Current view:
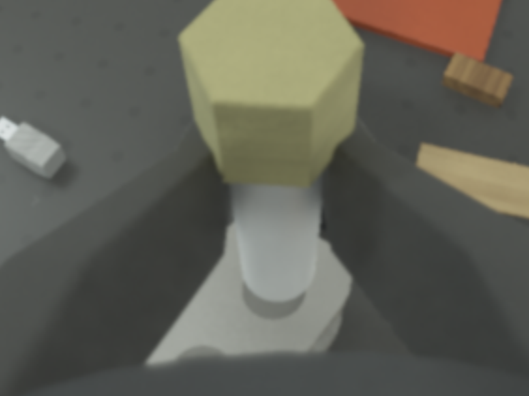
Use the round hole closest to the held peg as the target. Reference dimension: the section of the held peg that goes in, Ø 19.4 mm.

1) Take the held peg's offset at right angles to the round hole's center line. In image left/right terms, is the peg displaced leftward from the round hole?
No
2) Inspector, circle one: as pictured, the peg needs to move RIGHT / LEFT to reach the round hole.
Left
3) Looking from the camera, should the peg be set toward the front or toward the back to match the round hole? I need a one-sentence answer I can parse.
It should be set toward the back.
